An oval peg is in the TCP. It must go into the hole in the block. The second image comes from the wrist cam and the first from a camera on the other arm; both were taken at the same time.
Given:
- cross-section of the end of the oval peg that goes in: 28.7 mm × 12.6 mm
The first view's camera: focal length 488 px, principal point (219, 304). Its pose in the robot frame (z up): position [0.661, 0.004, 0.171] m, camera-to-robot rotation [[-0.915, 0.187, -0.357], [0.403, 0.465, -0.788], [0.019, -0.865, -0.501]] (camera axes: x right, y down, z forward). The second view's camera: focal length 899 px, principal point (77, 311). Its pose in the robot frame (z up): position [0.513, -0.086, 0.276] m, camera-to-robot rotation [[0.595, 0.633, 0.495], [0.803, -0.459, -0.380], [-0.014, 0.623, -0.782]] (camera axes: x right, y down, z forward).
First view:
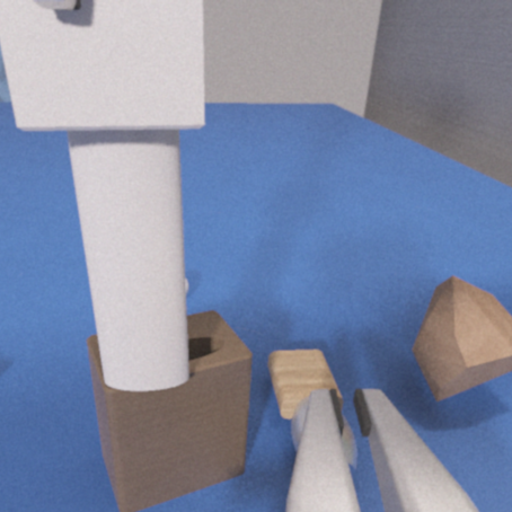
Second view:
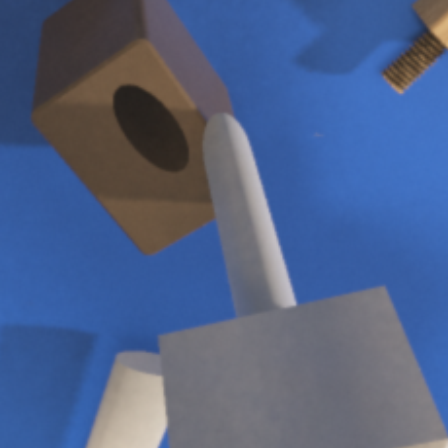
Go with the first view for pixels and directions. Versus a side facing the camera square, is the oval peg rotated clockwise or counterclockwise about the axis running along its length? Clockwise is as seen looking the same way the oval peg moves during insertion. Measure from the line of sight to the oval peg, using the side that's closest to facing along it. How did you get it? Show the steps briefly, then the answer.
Across its leading end, its midline runs from (105, 380) to (188, 376)
Square to the camera, that would run from (105, 383) to (187, 373)
So it's rolled about 7° clockwise
=> clockwise
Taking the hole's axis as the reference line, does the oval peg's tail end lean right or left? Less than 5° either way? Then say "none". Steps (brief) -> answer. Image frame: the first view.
Leading end at (147, 378)
50 mm back along its center line: (134, 243)
If it were straight, that would be at (137, 242)
The difference has a component of 3.2 px left
At about 3.48 px/mm, that's 3.2 / 3.48 = 0.9 mm
Its tail end leans asin(0.9 / 50) = 1° that way, so its leading end points right
=> none
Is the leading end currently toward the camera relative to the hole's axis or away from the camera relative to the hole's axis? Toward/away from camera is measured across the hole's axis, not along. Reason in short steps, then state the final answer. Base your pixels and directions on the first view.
The first view: leading end at (147, 378), hole at (187, 349)
The second view: leading end at (228, 160), hole at (151, 129)
Let g be the gap along the axis, d the offset away from the first view's camera, and s the offset to the right in the first view
s ≈ -14.9 mm
In the first view it looks -9.6 mm out along the axis: 0.82 g + 0.58 d + 0.03 s = -9.6
In the second view it looks 19.3 mm across the axis (right is positive): -0.98 d - 0.19 s = 19.3
Solving: g = 0.7 mm, d = -16.8 mm
=> toward
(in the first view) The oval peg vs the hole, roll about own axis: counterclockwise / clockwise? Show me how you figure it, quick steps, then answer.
Across its leading end, its midline runs from (105, 380) to (188, 376)
Matched to the hole, that would run from (106, 389) to (185, 368)
So it's rolled about 20° clockwise
=> clockwise
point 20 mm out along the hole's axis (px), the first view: (187, 303)
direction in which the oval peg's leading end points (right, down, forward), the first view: [0.00, 0.86, 0.51]
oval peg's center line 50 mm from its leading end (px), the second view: (256, 274)
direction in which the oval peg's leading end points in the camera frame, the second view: [0.00, -0.64, 0.77]
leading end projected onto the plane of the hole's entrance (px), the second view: (228, 159)
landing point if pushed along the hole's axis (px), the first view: (147, 380)
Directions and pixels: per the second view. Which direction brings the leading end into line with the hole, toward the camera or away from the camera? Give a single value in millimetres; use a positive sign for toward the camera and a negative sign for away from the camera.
+13.1
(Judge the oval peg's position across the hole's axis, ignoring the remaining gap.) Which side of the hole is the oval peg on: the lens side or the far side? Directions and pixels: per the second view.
the far side
